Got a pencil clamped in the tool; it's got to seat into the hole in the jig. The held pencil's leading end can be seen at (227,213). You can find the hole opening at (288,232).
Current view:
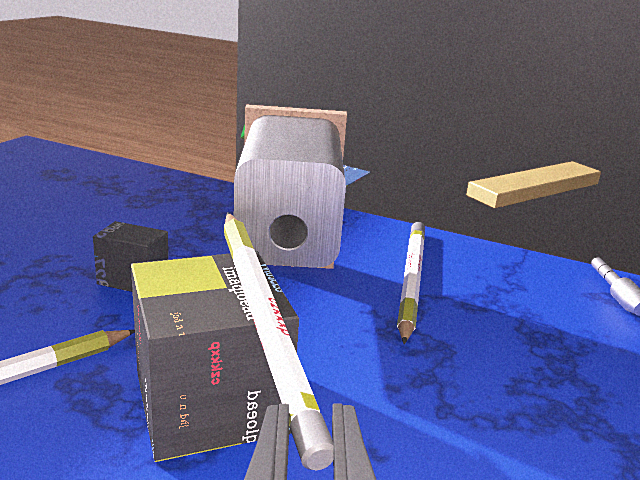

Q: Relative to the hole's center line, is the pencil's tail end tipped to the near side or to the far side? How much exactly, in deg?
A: far side, 1°
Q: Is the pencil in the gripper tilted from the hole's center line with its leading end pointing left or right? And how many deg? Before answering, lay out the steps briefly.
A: Leading end at (227,213)
50 mm back along its center line: (252,279)
If it were straight, that would be at (209,273)
The difference has a component of 43.9 px right
At about 3.07 px/mm, that's 43.9 / 3.07 = 14.3 mm
Its tail end leans asin(14.3 / 50) = 17° that way, so its leading end points left
Answer: left, 17°
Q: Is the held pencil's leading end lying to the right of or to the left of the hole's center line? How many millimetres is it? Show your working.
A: Leading end at (227,213), hole at (288,232)
Gap along the axis ≈ 2.0 mm
Pushed straight in, it lands at (228,211)
Its miss has a component of 62.7 px left
Scale that way ≈ 2.5 px/mm
Offset = 62.7 / 2.5 = 25.1 mm
Answer: left, 25.1 mm
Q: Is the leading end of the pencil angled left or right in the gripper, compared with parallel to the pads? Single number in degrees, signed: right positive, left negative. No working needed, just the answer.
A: -16
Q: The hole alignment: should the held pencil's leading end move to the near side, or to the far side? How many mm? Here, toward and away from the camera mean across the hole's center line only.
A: far side, 4.1 mm
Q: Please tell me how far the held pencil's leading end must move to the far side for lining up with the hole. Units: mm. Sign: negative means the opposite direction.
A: +4.1
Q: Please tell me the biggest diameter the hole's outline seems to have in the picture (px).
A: 37 px
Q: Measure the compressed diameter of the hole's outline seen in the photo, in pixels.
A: 33 px
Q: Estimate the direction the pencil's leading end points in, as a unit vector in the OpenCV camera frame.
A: [-0.29, -0.47, 0.83]
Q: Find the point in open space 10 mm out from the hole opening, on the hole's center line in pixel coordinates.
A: (287,243)
